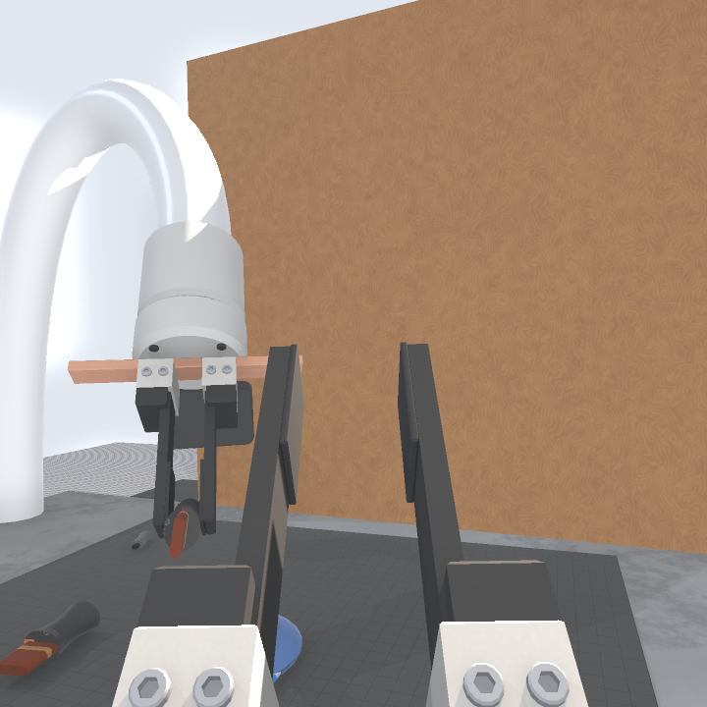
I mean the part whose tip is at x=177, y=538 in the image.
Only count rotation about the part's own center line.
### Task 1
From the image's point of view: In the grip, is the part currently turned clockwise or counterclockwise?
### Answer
clockwise
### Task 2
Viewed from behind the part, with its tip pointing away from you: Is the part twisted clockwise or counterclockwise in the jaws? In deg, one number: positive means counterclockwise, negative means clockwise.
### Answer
9
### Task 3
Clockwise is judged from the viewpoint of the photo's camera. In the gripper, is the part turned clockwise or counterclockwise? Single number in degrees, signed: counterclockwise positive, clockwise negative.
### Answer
-9
